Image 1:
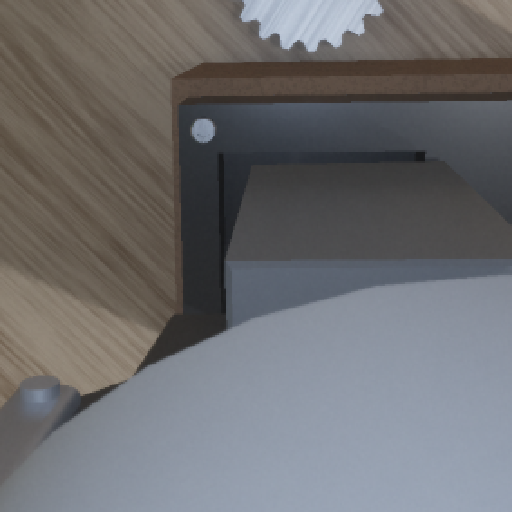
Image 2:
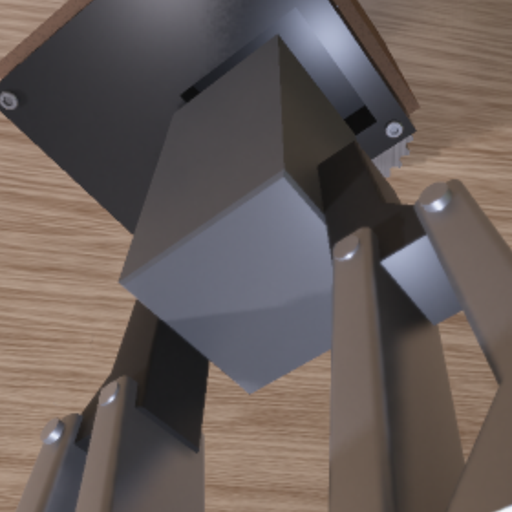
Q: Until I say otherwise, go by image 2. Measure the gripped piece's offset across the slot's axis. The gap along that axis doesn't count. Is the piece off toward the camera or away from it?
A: away

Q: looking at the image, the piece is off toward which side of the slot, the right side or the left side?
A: the left side

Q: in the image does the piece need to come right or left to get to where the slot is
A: right

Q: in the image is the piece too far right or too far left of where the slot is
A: too far left
